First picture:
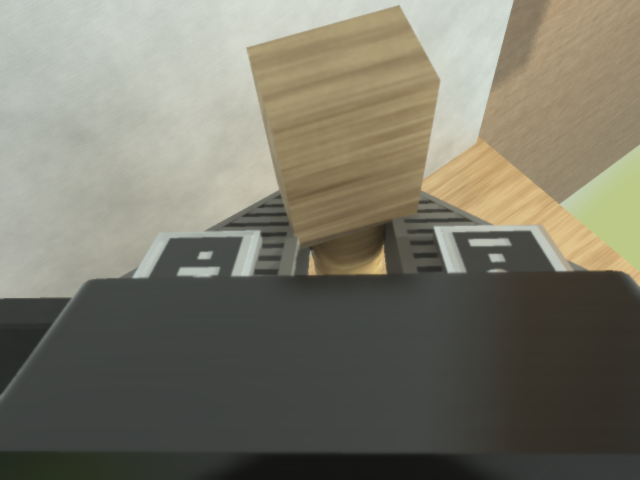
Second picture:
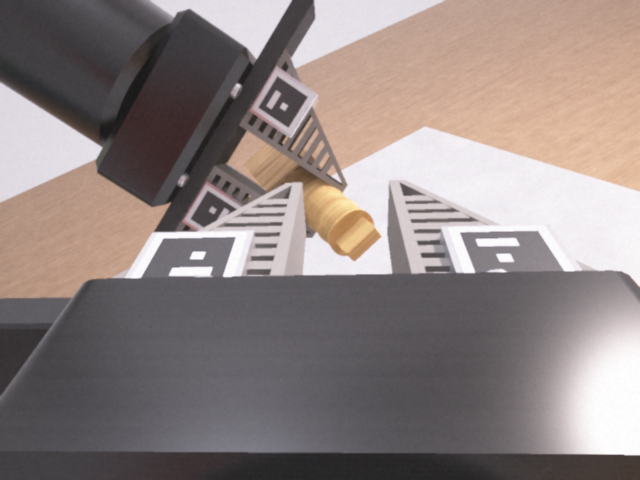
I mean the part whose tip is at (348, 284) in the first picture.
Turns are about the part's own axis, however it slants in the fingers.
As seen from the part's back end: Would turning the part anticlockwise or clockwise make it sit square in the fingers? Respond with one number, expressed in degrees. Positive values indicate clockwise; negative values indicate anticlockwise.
+17

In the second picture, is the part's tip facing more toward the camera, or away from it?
Toward

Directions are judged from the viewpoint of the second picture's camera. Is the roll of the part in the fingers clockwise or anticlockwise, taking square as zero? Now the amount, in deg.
Clockwise, 17°
